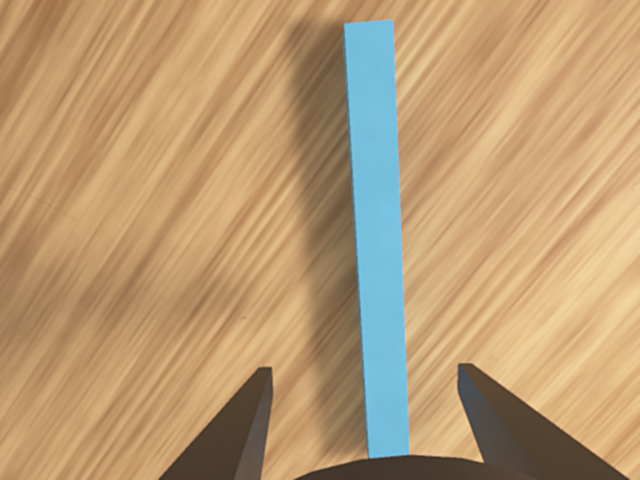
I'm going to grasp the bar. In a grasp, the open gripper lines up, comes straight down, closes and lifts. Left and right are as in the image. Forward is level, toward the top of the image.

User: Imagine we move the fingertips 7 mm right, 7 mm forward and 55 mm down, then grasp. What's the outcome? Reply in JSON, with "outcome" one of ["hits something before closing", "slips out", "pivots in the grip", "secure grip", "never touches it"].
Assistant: {"outcome": "never touches it"}

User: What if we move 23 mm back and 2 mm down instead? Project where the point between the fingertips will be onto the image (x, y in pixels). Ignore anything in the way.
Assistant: (363, 438)

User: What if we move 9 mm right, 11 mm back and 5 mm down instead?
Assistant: (388, 400)

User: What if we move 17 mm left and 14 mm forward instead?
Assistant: (312, 338)

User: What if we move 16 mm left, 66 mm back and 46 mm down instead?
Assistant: (318, 463)
